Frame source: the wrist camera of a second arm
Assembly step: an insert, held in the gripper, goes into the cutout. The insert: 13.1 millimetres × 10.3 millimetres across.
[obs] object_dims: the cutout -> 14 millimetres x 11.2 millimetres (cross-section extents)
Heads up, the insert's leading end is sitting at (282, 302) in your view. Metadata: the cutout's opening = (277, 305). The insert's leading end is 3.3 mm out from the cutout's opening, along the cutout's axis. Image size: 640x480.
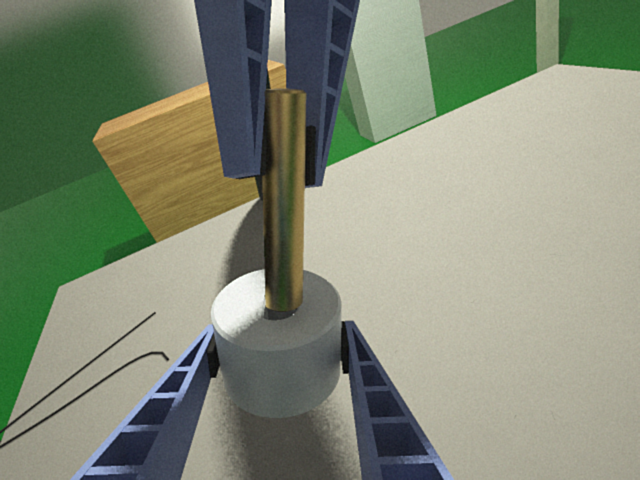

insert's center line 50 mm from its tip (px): (282, 149)
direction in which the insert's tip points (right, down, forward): [-0.03, 0.93, 0.38]
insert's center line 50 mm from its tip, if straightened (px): (272, 154)
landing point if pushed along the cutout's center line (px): (283, 310)
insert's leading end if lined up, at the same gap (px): (276, 297)

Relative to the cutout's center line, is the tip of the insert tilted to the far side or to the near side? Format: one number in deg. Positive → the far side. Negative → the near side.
-7

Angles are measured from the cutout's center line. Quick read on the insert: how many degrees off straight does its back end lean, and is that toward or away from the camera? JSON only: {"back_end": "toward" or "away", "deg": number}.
{"back_end": "away", "deg": 7}

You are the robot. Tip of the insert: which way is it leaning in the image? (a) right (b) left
b

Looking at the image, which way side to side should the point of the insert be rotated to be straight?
Right

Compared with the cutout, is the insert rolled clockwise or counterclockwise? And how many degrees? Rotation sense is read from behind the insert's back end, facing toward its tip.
clockwise, 21 degrees

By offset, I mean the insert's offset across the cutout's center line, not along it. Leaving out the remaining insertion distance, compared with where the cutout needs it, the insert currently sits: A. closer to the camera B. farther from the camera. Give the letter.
A

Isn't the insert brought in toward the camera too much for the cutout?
Yes
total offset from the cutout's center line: 3.6 mm
